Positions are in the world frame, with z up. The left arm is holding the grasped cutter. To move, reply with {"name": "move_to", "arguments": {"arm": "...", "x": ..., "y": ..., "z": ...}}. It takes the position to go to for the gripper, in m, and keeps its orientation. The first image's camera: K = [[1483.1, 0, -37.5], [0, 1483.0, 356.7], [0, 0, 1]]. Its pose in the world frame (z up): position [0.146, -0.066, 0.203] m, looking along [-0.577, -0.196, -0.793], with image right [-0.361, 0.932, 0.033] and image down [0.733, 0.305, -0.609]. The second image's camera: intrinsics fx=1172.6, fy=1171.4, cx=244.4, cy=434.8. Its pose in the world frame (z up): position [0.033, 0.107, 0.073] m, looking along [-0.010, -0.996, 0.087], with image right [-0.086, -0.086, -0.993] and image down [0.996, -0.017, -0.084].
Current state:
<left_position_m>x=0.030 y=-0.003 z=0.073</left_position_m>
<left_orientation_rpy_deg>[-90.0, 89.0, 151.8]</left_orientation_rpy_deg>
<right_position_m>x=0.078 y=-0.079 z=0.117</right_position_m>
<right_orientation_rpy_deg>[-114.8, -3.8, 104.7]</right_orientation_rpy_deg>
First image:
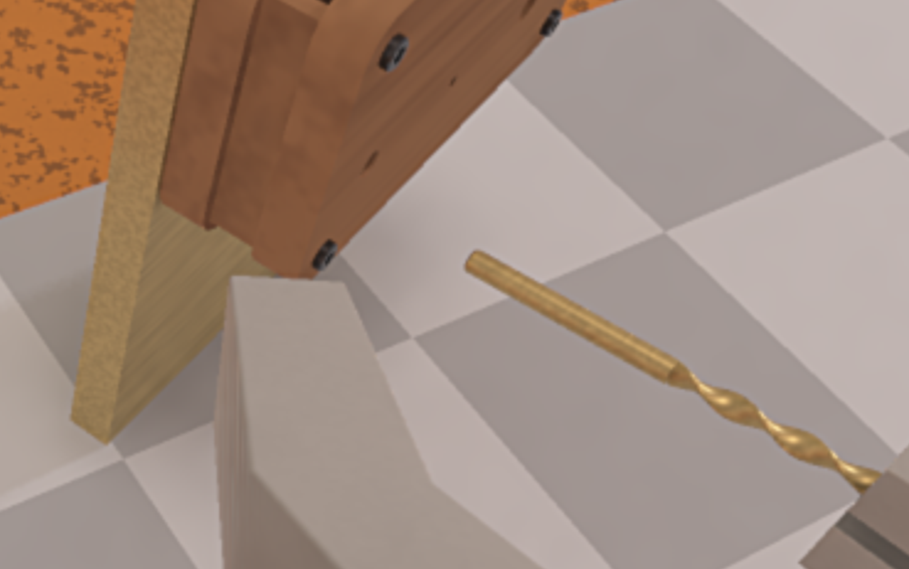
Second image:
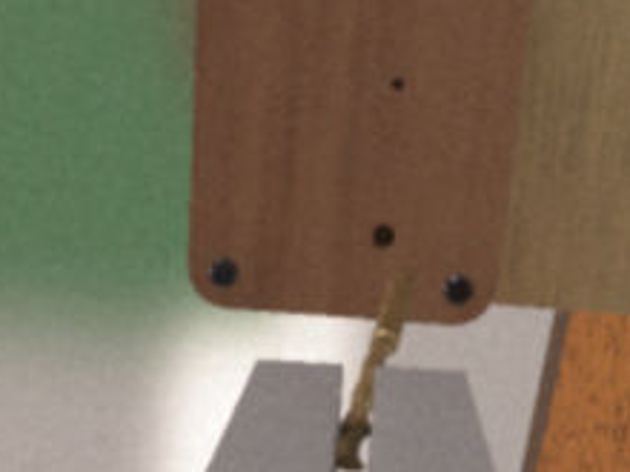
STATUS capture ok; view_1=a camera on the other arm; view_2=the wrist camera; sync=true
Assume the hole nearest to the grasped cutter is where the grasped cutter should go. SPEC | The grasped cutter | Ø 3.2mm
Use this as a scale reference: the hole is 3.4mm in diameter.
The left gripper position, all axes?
x=0.030 y=-0.003 z=0.073
